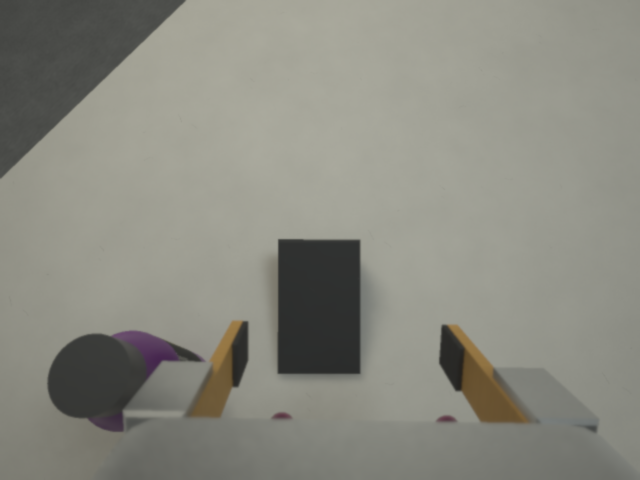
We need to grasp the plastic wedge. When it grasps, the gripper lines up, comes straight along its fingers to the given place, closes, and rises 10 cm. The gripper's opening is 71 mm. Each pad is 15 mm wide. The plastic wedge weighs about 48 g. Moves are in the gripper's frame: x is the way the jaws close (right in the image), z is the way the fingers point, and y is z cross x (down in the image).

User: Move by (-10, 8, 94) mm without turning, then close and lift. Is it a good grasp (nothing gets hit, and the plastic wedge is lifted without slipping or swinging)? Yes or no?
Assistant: Yes

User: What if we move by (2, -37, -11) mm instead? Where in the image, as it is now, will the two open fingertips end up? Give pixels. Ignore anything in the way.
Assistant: (247, 248) and (460, 252)

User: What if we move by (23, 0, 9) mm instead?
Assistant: (312, 332) and (492, 335)

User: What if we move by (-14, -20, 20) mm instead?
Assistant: (220, 274) and (394, 277)
